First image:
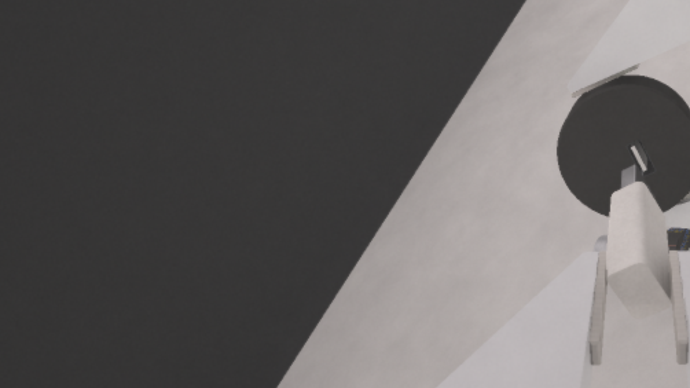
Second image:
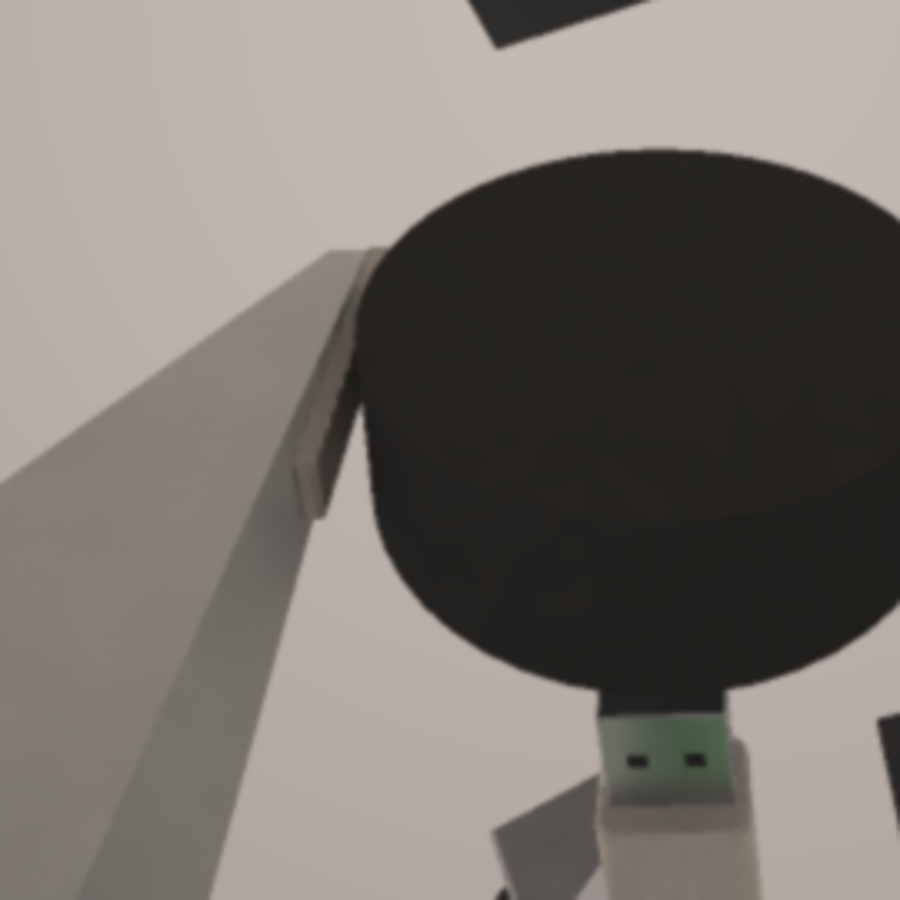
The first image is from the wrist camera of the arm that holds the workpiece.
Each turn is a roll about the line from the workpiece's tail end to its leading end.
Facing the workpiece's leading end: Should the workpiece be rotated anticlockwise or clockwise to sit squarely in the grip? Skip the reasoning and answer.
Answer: Anticlockwise
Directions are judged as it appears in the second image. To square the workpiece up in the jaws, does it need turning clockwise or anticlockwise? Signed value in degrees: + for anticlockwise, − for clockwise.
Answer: 28
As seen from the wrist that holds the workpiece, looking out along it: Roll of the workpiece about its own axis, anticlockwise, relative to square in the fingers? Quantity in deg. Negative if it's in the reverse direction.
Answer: 28
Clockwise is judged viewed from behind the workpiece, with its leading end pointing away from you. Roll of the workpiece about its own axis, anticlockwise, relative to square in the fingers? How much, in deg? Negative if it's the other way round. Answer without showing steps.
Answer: 28
